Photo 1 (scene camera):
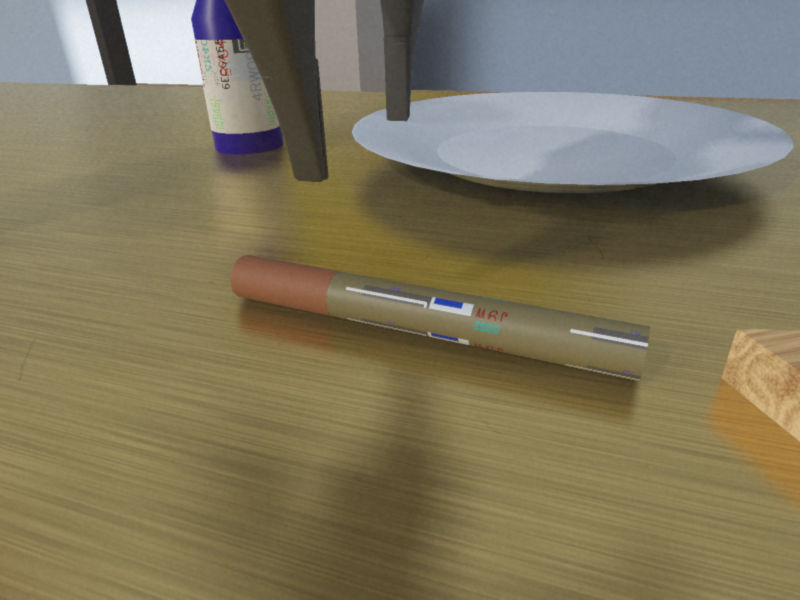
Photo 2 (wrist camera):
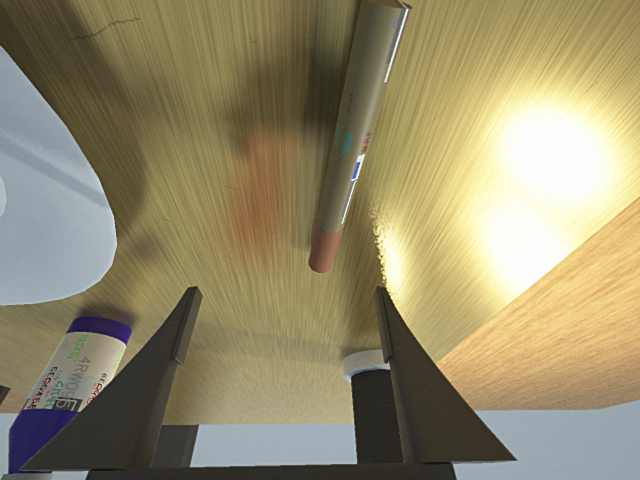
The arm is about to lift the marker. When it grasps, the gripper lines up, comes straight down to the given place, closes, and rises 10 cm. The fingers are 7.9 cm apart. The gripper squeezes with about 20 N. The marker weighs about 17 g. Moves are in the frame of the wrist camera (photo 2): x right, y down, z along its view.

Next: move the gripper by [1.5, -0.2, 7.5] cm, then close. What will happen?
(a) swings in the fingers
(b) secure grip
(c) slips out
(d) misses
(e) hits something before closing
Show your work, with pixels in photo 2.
Open fingertips: [265, 268] and [374, 268]
Their height above the table: 0.5 cm
Way in: clear.
Between the pads: nothing. They close 0.6 cm to the side of it.
Answer: d
